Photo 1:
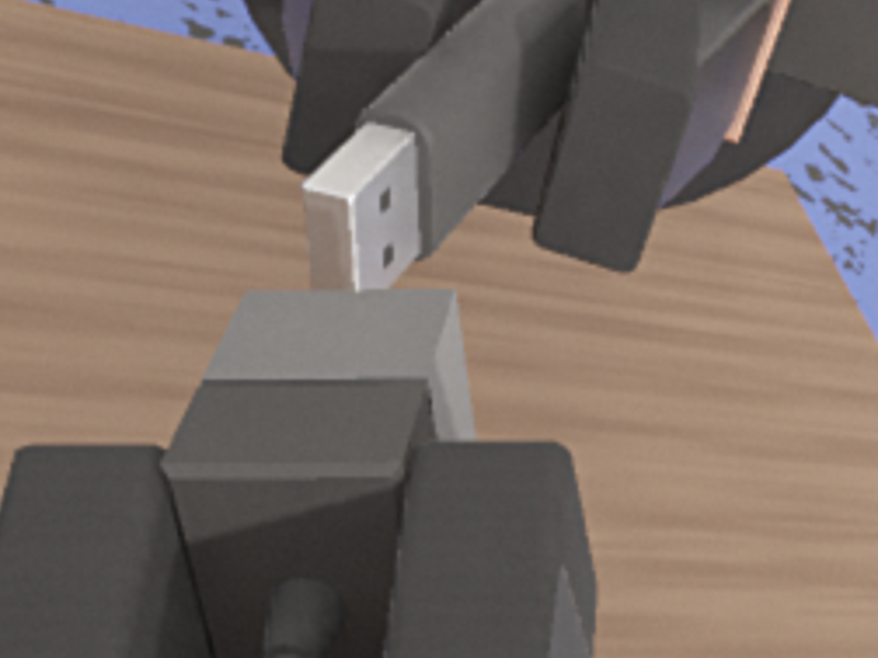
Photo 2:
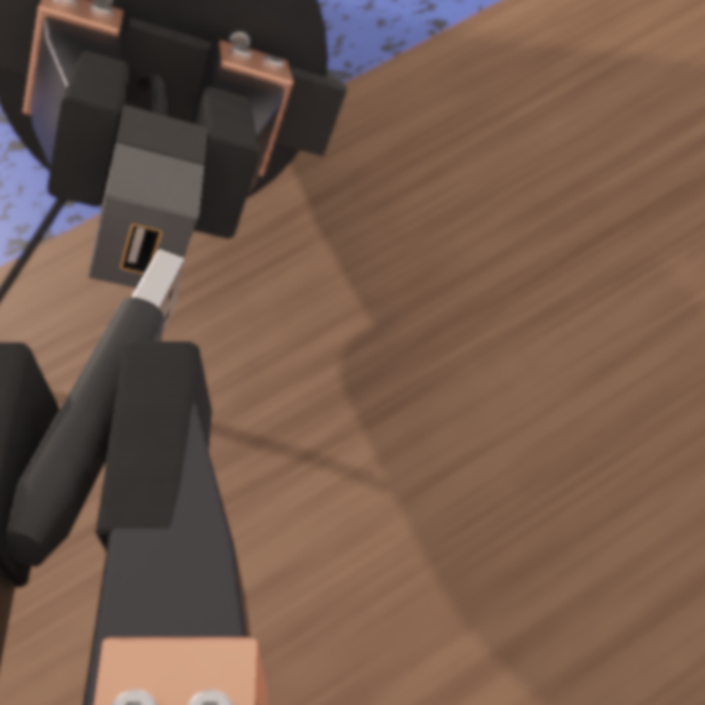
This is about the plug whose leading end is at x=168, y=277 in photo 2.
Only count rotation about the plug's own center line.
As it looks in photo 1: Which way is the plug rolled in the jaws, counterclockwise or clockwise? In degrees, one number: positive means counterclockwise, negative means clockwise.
15

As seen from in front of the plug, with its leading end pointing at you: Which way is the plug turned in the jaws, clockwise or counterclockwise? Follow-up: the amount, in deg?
Counterclockwise, 15°

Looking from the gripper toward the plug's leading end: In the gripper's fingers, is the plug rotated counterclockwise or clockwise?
Clockwise

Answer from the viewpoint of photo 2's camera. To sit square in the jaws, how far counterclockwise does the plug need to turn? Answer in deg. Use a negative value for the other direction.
15
